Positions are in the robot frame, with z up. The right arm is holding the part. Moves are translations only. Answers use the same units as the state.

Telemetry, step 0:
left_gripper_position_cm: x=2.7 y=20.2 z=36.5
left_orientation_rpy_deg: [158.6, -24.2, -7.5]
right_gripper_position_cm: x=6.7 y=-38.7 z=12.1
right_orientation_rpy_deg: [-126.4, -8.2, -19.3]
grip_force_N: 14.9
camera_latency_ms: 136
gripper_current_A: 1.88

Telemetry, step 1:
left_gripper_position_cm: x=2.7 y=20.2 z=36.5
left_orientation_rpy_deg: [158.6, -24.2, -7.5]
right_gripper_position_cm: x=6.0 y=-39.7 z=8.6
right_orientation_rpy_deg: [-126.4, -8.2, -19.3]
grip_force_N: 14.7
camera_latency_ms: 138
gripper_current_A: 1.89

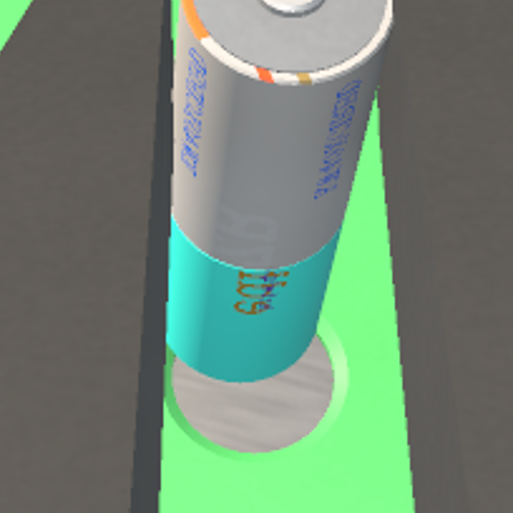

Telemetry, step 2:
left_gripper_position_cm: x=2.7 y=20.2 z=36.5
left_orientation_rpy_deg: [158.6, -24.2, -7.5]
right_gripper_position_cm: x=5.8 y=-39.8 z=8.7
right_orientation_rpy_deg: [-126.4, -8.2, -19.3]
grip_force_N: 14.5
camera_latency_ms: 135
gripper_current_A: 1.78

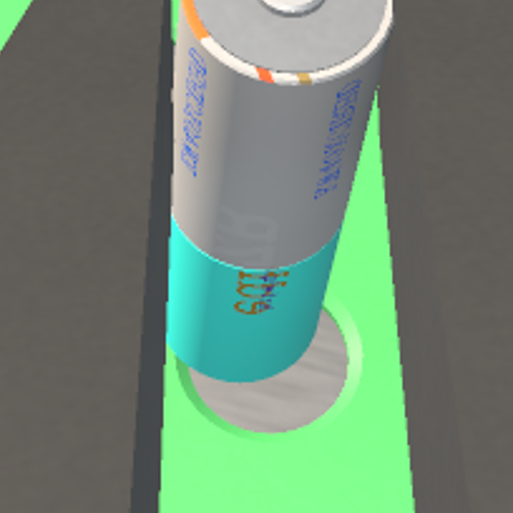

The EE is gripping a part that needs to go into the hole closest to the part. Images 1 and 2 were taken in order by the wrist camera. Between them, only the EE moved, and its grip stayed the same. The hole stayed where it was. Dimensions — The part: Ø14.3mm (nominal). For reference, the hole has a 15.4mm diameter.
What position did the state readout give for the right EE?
x=5.8 y=-39.8 z=8.7
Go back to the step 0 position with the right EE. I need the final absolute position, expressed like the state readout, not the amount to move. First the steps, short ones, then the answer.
Now at x=5.8 y=-39.8 z=8.7
Move by x=0.9 y=1.1 z=3.4
x: 5.8 + 0.9 = 6.7
y: -39.8 + 1.1 = -38.7
z: 8.7 + 3.4 = 12.1
So: x=6.7 y=-38.7 z=12.1
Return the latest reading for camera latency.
135 ms
